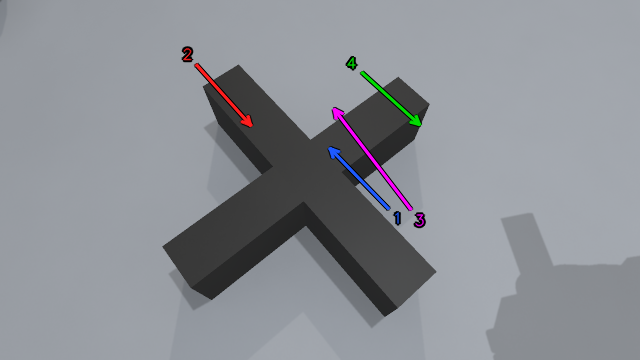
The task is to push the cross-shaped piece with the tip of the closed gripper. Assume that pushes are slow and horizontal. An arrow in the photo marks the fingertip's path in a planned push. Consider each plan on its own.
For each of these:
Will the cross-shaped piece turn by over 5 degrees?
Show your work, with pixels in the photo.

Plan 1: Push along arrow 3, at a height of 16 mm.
Center of mass: (308, 184)
Path: (410, 209) to (334, 109)
Looking along the push, its line passes 32 mm right of the center of mass.
Pushing on the right turns it counterclockwise.
Answer: Yes

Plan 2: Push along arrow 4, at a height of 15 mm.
Center of mass: (308, 184)
Path: (362, 72) to (419, 124)
Looking along the push, its line passes 61 mm left of the center of mass.
Pushing on the left turns it clockwise.
Answer: Yes
